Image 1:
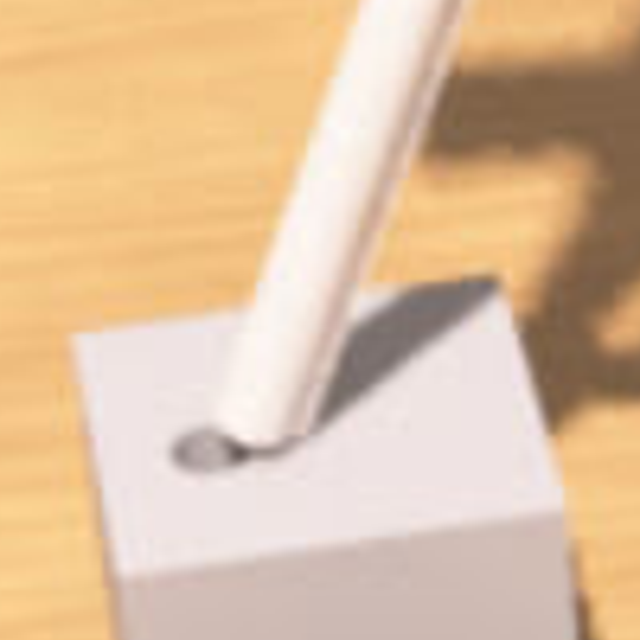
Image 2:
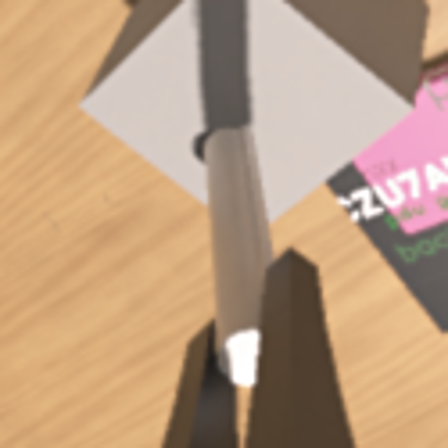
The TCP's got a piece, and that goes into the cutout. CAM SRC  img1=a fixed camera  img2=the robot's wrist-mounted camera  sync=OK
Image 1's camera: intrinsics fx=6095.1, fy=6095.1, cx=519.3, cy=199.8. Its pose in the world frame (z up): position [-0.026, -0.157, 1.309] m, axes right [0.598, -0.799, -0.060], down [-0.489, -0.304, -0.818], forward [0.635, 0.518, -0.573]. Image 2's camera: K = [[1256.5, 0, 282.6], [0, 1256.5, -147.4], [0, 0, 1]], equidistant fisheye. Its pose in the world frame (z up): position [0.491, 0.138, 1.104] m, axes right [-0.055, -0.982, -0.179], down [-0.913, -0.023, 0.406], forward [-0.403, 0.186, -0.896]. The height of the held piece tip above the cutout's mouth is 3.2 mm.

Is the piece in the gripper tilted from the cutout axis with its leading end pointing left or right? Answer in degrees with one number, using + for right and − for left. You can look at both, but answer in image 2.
-9
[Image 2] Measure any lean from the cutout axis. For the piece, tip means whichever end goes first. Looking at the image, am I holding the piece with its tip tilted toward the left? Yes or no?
Yes
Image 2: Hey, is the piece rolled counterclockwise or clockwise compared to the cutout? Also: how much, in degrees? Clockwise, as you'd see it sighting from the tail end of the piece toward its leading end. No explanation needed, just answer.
0°
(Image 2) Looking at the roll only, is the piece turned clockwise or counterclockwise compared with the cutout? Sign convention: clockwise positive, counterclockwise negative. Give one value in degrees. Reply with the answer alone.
0
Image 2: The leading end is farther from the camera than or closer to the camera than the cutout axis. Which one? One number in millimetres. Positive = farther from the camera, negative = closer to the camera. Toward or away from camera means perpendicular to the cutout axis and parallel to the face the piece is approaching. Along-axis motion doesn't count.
-4
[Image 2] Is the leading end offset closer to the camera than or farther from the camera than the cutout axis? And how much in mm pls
closer, 4 mm
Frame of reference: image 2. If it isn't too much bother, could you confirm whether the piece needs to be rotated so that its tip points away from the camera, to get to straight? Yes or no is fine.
No
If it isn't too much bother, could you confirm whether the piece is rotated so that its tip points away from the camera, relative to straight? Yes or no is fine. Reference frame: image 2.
Yes
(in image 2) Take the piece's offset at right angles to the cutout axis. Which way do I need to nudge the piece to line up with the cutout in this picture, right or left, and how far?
Left, 2 mm
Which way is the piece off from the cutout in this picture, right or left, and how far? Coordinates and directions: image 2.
Right, 2 mm
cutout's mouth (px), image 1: (212, 449)
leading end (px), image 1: (252, 422)
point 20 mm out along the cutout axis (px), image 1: (194, 295)
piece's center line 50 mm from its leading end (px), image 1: (397, 31)
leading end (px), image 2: (228, 149)
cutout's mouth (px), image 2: (214, 149)
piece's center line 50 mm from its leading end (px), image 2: (242, 274)
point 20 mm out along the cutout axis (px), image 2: (188, 217)
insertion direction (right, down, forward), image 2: [0.18, -0.41, 0.90]
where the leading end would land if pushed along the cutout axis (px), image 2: (231, 138)
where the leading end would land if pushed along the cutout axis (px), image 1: (255, 447)
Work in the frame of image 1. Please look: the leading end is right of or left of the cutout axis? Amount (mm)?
right, 5 mm
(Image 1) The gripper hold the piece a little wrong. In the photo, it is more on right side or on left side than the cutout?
Right side
